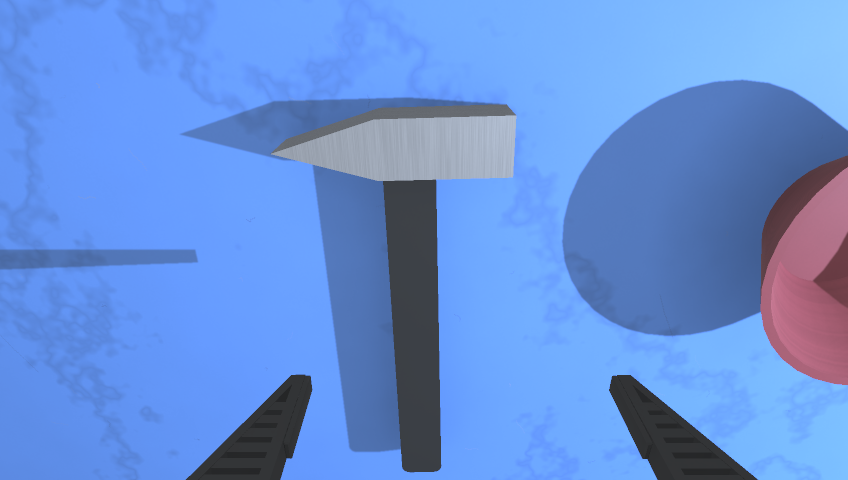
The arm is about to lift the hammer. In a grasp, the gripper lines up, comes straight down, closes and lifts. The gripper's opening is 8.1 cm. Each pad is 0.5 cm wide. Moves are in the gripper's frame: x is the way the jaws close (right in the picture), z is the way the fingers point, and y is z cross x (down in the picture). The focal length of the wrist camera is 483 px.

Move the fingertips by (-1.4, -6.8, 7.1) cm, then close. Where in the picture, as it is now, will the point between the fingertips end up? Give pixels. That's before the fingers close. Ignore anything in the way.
(413, 84)

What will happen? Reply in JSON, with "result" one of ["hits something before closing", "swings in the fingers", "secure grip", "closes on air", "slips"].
{"result": "closes on air"}
